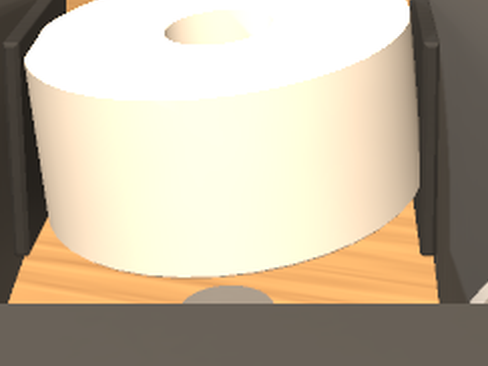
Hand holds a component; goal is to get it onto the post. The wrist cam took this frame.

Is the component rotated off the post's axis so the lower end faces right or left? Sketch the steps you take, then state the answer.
Lower end at (237, 185)
10 mm back along its center line: (224, 73)
If it were straight, that would be at (234, 72)
The difference has a component of 10.9 px left
At about 12.24 px/mm, that's 10.9 / 12.24 = 0.9 mm
Its tail end leans asin(0.9 / 10) = 5° that way, so its lower end points right
=> right
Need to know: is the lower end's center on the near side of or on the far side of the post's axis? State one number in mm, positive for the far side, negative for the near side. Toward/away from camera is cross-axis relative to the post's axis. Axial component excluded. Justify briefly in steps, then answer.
Lower end at (237, 185), post at (227, 309)
Gap along the axis ≈ 10.5 mm
Pushed straight on, it lands at (239, 297)
Its miss has a component of 11.5 px to the far side
Scale that way ≈ 6.12 px/mm
Offset = 11.5 / 6.12 = 1.9 mm
=> +1.9
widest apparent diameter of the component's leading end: 376 px
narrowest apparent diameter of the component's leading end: 161 px
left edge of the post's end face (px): (179, 311)
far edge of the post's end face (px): (226, 285)
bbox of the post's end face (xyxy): [179, 285, 274, 335]
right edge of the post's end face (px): (274, 307)
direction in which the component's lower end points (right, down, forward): [0.09, 0.96, 0.25]
